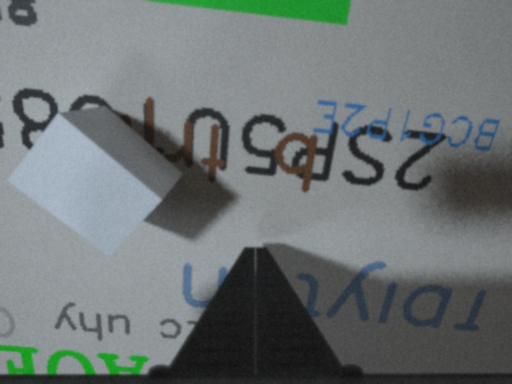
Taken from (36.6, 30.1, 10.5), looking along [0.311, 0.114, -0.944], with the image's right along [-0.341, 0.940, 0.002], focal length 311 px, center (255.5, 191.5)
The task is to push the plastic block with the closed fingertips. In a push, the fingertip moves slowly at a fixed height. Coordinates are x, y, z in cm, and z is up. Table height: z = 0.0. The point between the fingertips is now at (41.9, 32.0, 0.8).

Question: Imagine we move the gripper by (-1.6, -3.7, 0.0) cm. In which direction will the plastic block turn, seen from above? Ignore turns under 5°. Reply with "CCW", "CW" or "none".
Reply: CCW
